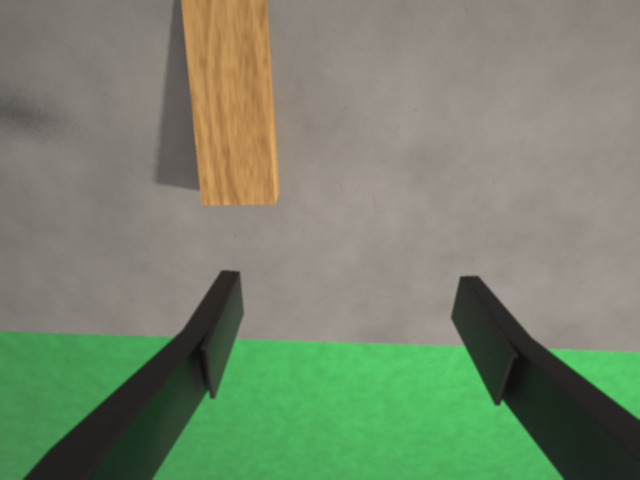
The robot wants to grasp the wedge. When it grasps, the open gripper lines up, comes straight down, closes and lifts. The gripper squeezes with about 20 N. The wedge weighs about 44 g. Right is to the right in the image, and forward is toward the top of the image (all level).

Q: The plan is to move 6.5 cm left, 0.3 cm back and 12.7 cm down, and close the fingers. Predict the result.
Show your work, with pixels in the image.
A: Open fingertips: (188, 189) and (295, 191)
Their height above the table: 0.6 cm
Way in: clear.
The fingers overlap it by 1.8 cm from their tips.
Width at the pads: 4.6 cm
Once gripped, the pads press on it head-on.
Weight: about 44 g
Center of mass: (236, 132), 3.9 cm horizontally from the middle of where it's gripped
The pads can hold that.
Answer: It's held firmly, and lifts cleanly.
